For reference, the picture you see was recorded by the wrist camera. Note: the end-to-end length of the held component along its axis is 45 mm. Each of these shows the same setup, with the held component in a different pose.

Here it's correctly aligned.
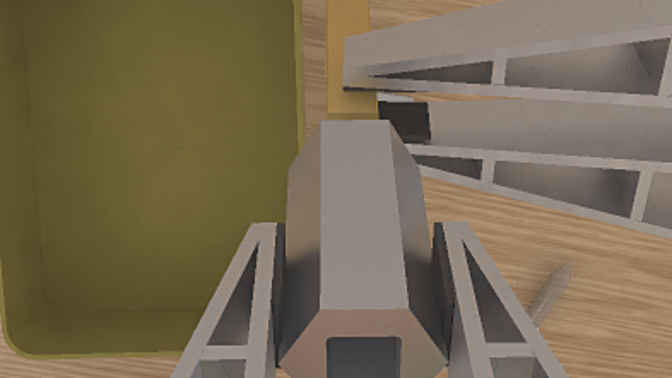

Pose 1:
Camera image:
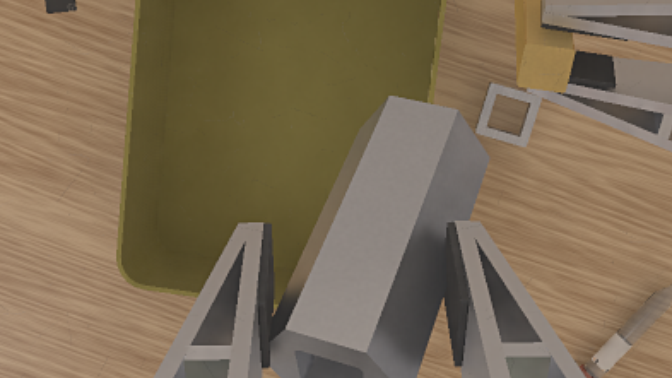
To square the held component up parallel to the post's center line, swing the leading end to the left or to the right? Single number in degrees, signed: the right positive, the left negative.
-13

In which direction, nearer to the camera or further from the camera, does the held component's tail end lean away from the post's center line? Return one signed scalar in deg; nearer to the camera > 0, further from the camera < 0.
-16

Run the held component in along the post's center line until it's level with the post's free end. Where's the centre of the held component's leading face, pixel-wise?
(434, 59)

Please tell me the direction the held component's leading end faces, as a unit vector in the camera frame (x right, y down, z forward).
[0.34, -0.72, 0.60]

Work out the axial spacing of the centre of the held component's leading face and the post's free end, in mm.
30 mm

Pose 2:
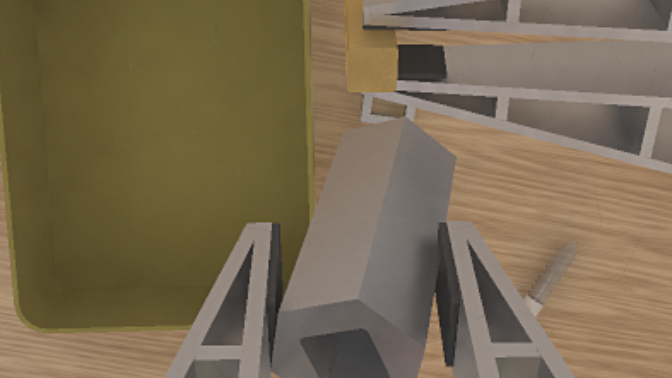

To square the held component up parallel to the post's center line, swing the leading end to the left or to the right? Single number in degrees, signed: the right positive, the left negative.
-12

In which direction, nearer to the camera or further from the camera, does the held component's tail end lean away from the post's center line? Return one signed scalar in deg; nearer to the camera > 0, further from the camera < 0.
+2

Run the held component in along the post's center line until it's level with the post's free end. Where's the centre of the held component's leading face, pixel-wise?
(386, 101)

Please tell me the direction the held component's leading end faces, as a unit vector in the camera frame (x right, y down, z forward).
[0.20, -0.54, 0.81]

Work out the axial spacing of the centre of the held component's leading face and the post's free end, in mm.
23 mm

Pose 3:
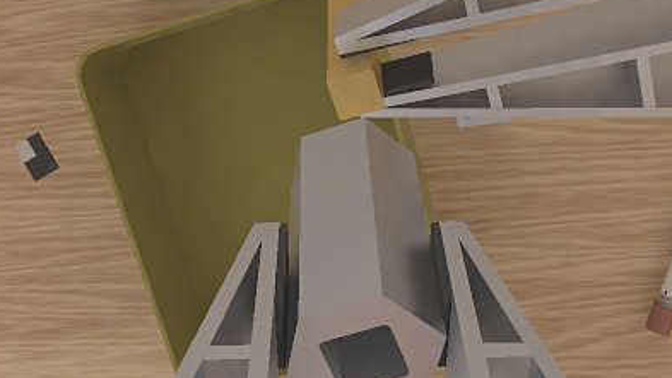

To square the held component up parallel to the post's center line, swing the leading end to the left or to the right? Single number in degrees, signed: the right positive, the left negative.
+1

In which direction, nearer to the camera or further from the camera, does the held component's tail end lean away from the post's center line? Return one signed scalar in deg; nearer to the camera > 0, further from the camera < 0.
+1

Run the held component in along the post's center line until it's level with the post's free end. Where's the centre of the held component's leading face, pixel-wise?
(349, 95)

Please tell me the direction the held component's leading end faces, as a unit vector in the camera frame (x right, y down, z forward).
[-0.02, -0.53, 0.85]

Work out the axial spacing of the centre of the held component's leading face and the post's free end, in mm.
27 mm

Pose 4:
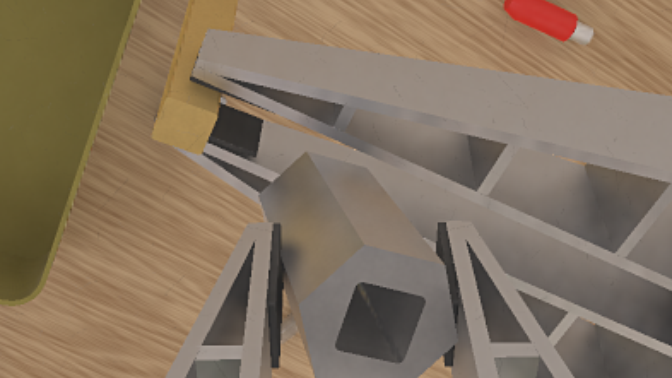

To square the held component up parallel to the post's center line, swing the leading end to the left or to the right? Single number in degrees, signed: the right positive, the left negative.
+8

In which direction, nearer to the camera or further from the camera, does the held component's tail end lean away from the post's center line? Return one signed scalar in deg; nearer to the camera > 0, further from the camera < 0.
+20

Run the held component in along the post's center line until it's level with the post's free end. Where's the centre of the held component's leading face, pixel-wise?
(319, 181)

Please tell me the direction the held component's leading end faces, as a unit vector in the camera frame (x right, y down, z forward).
[-0.19, -0.26, 0.95]

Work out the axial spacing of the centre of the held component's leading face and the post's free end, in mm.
9 mm

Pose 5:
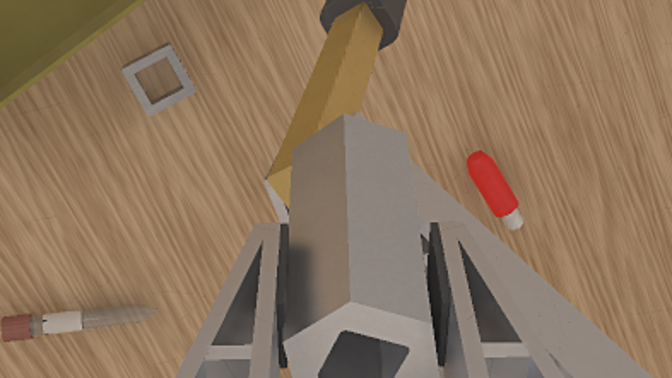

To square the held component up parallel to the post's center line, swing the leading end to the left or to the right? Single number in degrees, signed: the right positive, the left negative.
+10

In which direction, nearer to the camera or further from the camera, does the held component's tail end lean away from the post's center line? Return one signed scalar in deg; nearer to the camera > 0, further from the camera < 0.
-2

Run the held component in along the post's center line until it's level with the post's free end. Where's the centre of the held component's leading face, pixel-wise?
(356, 158)

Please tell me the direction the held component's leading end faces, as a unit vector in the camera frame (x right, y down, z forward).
[-0.01, -0.56, 0.83]

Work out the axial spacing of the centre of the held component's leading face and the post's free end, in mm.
3 mm

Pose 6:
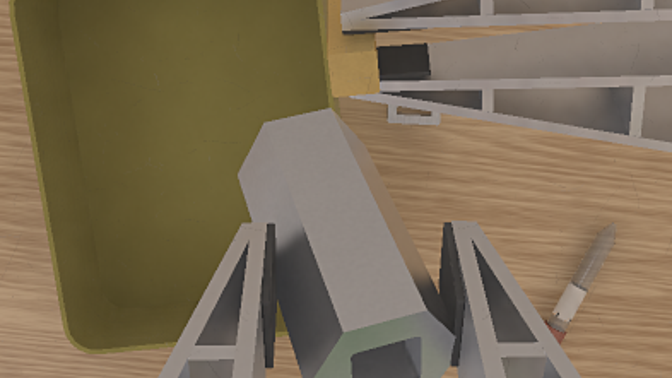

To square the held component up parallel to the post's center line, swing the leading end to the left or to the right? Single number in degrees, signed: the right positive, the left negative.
+16

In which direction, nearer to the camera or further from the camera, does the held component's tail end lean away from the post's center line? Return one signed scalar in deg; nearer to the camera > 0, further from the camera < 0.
-6

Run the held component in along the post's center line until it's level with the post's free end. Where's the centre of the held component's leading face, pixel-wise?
(304, 82)

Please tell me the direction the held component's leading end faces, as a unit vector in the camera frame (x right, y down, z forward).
[-0.28, -0.62, 0.74]

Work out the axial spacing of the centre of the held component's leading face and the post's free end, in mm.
27 mm

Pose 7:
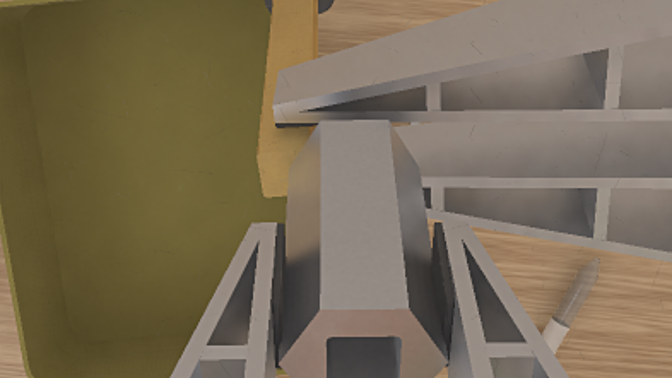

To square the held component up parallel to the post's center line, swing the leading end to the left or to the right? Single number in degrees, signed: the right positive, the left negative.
0

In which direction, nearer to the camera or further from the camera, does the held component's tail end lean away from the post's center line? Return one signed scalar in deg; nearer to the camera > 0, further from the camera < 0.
0

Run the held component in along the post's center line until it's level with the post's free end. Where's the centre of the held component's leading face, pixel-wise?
(354, 166)

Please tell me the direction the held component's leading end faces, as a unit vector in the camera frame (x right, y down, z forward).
[-0.01, -0.56, 0.83]

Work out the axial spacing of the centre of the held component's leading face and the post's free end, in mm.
0 mm
